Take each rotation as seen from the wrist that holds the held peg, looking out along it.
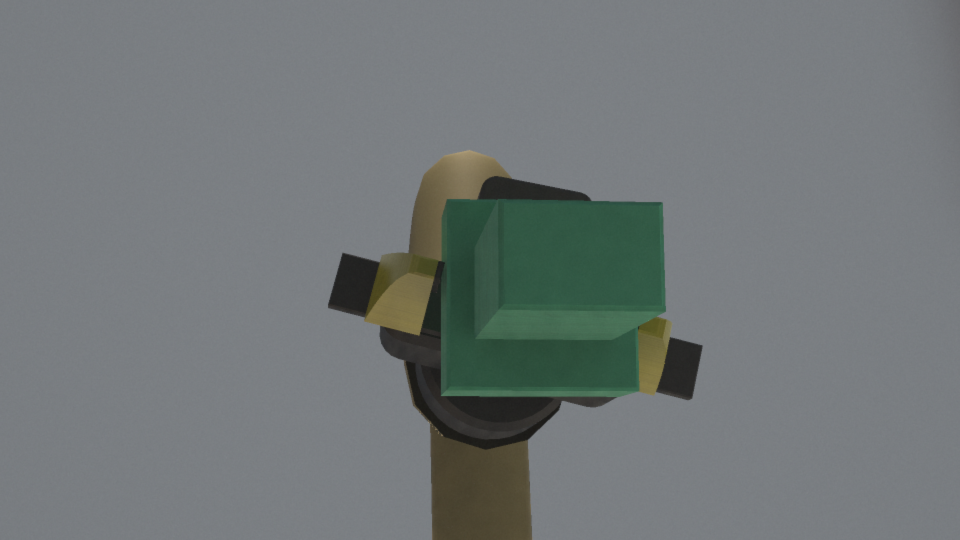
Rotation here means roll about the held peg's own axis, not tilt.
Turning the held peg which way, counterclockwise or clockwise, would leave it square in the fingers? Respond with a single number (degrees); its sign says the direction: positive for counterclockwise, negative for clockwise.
14

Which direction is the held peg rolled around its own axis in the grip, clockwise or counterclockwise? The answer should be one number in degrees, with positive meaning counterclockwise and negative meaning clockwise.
-14
